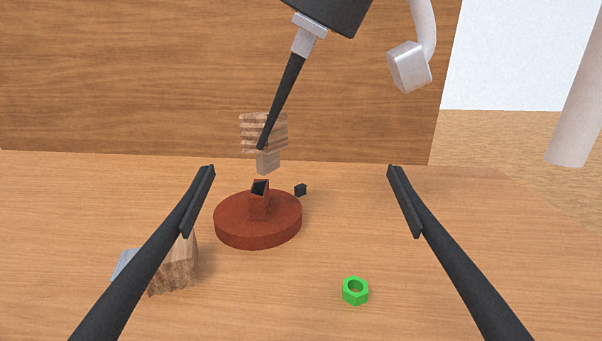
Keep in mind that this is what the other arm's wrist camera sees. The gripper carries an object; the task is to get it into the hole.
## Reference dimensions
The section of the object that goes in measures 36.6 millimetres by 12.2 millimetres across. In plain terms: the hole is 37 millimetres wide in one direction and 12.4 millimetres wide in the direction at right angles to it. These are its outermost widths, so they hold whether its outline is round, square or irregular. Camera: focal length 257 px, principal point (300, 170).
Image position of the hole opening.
(258, 187)

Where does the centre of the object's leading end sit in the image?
(267, 171)

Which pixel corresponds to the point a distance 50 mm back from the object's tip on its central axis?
(265, 123)

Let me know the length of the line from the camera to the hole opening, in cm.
28.4 cm

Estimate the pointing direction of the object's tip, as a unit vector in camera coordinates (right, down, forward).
[0.01, 0.96, 0.27]

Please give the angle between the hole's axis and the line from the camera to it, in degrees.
63°

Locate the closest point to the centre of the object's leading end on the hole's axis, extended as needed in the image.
(257, 170)

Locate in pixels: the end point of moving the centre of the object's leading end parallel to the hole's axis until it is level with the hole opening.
(268, 187)

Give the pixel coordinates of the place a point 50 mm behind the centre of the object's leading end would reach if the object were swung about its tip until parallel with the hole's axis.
(264, 124)

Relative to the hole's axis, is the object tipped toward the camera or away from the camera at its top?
away

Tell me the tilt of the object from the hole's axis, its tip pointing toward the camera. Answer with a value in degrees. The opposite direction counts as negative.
8

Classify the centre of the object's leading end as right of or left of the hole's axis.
right

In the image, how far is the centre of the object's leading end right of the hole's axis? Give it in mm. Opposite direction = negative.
10.4

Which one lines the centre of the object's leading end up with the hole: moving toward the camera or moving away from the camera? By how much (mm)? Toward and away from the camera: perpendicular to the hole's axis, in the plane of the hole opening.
Can't tell exactly from this view: somewhere between 1.0 mm toward and 9.0 mm away. A closer look or another angle would help.

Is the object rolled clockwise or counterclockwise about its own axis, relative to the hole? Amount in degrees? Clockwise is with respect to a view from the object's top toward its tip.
clockwise, 22°
